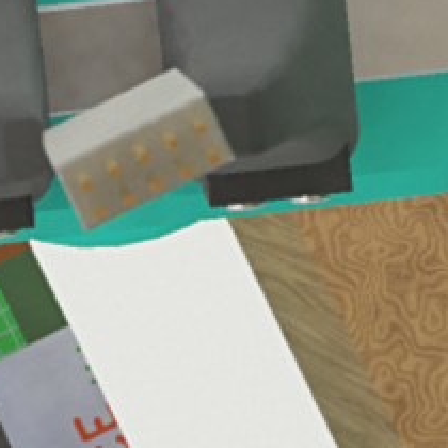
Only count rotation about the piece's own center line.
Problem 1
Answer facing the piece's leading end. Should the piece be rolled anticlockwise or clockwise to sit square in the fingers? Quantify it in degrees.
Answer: clockwise, 19.3°
